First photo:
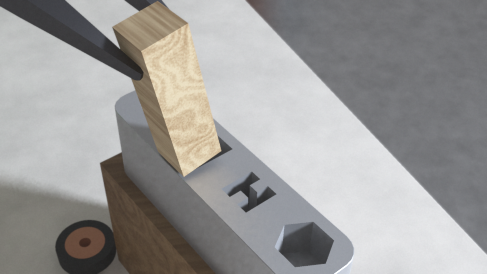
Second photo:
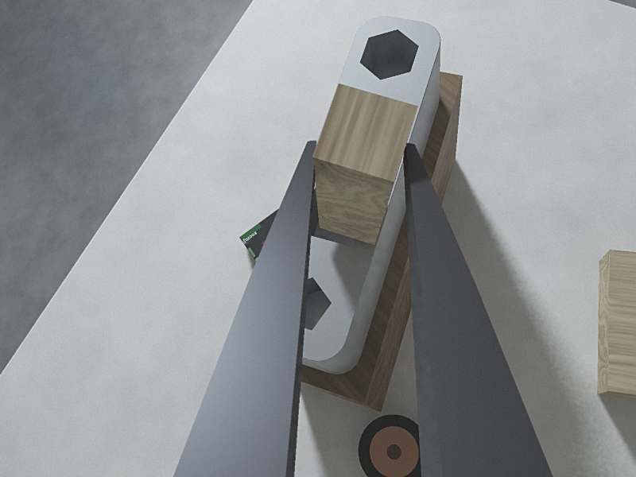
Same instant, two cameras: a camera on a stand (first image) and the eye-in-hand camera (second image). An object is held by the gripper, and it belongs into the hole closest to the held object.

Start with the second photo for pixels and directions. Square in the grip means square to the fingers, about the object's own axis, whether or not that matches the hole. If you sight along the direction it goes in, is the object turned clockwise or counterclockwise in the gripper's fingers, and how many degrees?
Clockwise, 16 degrees
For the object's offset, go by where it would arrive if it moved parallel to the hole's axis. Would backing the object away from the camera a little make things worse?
No
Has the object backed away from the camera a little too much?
No
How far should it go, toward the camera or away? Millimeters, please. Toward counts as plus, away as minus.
-3.1 mm
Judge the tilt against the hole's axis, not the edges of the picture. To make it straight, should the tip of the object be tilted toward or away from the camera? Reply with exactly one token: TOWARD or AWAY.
TOWARD
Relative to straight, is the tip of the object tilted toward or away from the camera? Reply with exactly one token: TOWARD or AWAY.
AWAY
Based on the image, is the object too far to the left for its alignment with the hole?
No
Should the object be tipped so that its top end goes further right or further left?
left
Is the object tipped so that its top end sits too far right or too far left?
right
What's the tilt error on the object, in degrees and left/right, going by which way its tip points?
6° left
